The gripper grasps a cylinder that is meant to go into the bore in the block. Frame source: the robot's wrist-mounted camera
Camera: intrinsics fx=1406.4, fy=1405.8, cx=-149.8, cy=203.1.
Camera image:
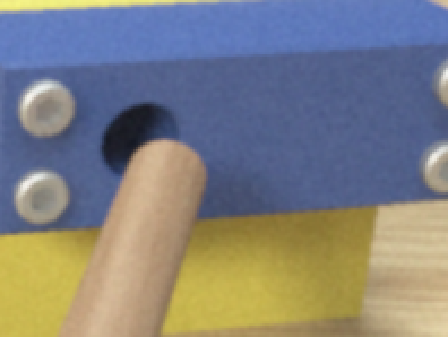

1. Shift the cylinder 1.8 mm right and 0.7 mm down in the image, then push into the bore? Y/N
No. Tilt the cylinder's rear end 30° right and 4° up in the image, pivoting on its tip. Then make that move, and slide it straight in.
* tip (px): (167, 176)
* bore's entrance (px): (142, 144)
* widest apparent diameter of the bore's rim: 83 px
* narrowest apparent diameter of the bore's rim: 70 px
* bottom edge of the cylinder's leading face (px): (164, 210)
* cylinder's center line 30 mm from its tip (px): (117, 312)
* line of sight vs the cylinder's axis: 26°
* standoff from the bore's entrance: 11.6 mm
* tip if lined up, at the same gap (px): (181, 180)
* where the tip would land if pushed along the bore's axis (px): (128, 139)
